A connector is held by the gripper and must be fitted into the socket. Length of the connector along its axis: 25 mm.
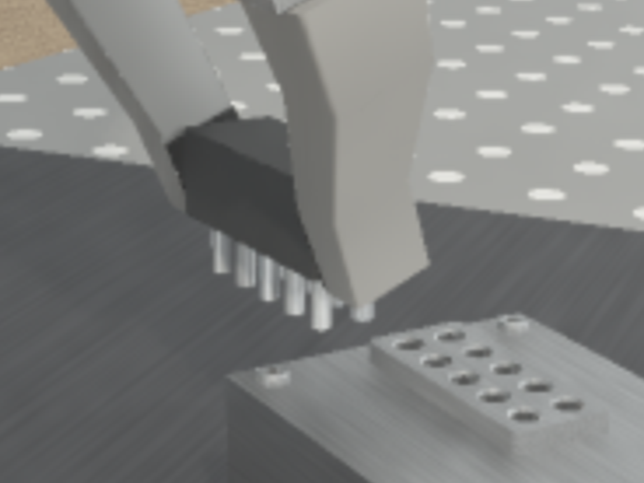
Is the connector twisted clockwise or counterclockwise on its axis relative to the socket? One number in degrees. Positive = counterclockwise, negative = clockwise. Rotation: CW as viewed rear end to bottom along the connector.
2
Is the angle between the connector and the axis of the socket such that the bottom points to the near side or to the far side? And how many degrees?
1° to the near side
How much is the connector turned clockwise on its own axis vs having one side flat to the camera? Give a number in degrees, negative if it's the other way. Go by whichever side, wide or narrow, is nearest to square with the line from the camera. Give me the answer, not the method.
-31
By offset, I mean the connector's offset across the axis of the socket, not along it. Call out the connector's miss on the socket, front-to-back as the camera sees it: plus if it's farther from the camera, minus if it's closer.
+27 mm
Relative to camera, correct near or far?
Near
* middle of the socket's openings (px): x=485, y=373
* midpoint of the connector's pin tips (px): x=290, y=293
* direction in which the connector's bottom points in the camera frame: [-0.04, 0.90, 0.43]
